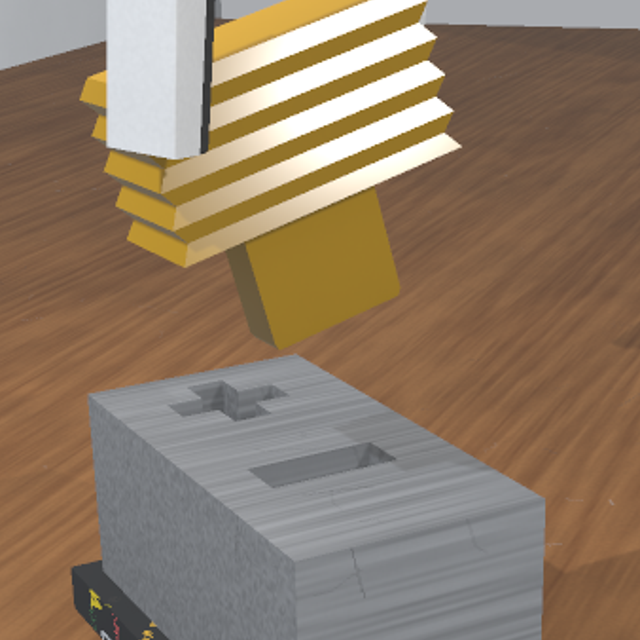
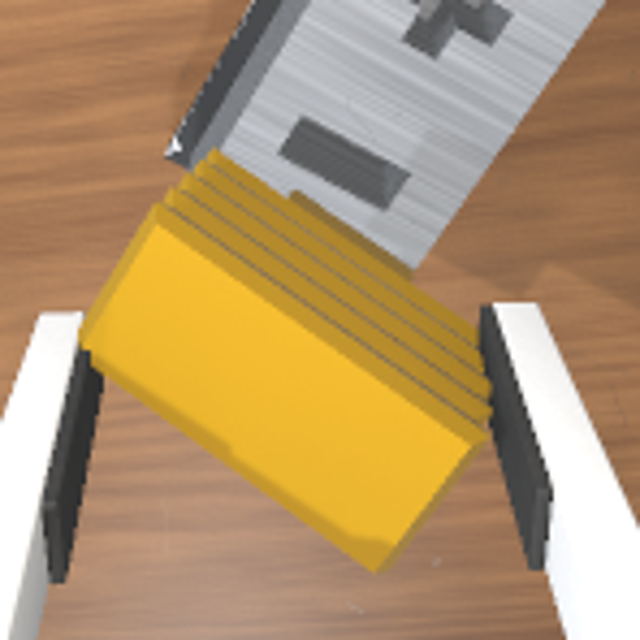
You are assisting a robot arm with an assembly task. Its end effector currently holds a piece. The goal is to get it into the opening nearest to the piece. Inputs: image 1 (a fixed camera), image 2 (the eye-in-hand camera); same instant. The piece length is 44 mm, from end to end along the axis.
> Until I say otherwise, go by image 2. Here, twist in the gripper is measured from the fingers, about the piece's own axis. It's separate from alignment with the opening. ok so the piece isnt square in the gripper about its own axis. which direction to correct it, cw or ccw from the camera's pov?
ccw

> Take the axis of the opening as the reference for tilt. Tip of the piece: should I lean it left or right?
Left.

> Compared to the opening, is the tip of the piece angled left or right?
Right.

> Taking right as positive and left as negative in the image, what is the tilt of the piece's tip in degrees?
11°

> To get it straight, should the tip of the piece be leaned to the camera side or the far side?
Lean it 9° to the camera side.

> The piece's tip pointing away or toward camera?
away

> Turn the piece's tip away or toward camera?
toward

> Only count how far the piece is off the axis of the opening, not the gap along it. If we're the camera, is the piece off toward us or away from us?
away from us
